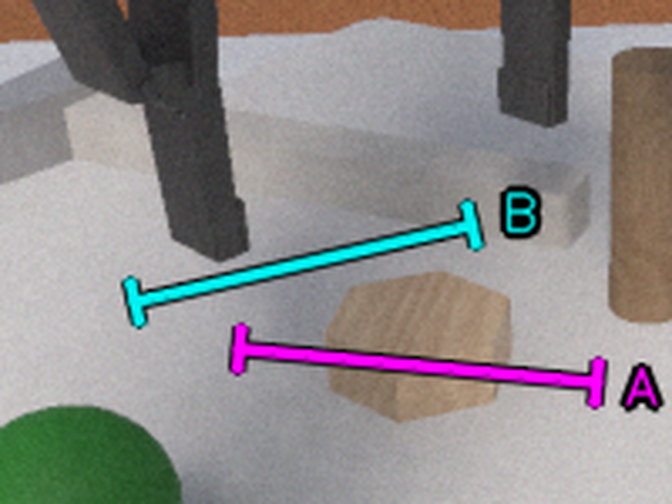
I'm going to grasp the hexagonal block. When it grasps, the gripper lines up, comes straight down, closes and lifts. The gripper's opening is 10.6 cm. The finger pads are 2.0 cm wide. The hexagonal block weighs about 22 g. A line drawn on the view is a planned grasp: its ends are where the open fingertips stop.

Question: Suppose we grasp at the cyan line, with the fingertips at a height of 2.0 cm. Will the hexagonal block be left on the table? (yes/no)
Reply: yes
